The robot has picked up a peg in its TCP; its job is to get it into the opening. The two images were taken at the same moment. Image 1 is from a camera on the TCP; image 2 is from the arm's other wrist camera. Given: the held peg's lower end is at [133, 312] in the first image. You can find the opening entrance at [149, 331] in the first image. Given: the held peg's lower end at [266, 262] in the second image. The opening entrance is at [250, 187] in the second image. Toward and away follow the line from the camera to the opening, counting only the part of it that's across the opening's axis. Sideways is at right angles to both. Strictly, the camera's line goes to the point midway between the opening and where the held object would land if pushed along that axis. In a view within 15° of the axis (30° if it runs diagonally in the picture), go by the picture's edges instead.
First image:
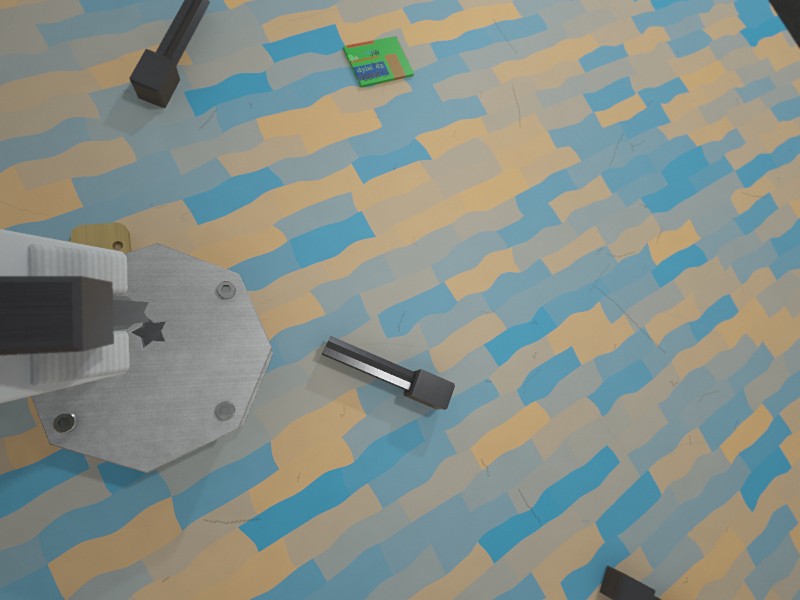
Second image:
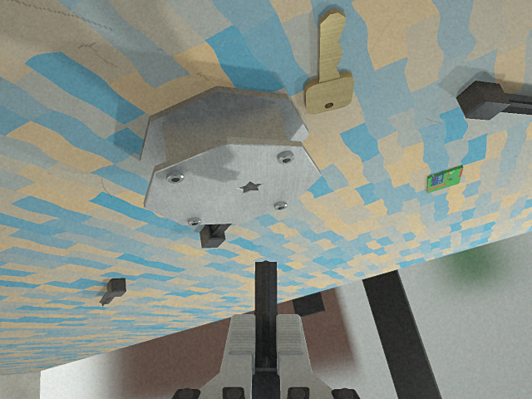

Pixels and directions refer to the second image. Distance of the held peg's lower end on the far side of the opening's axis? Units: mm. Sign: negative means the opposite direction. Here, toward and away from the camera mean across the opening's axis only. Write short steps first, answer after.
The second image: leading end at [266, 262], opening at [250, 187]
The first image: leading end at [133, 312], opening at [149, 331]
Let g be the gap along the axis, d the offset away from the second image's camera, and s the offset to the right in the second image
s ≈ 0.0 mm
In the second image it looks 32.6 mm out along the axis: 0.9 g + 0.43 d = 32.6
In the first image it looks 6.4 mm out along the axis: 0.29 g - 0.78 d + 0.56 s = 6.4
Solving: g = 34.1 mm, d = 4.5 mm
Answer: 4.5

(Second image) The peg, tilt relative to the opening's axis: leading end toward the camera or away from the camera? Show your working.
If it were straight, the peg would be seen about 75° from end-on
It's seen about 78° from end-on
Its rear end leans 78 - 75 = 3° away from the camera, so its leading end points toward the camera
Answer: toward

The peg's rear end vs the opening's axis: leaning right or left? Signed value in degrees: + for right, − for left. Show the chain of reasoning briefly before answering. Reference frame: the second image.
Leading end at [266, 262]
30 mm back along its center line: [266, 337]
If it were straight, that would be at [281, 335]
The difference has a component of 15.3 px left
At about 2.52 px/mm, that's 15.3 / 2.52 = 6.1 mm
Its rear end leans asin(6.1 / 30) = 12° that way, so its leading end points right
Answer: -12
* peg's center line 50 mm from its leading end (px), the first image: [59, 314]
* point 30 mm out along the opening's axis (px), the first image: [121, 316]
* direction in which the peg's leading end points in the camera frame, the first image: [-0.31, 0.01, 0.95]
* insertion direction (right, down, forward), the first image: [-0.26, 0.21, 0.94]
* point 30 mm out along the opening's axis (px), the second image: [263, 251]
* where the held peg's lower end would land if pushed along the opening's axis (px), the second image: [251, 191]
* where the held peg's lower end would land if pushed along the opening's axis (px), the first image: [163, 330]
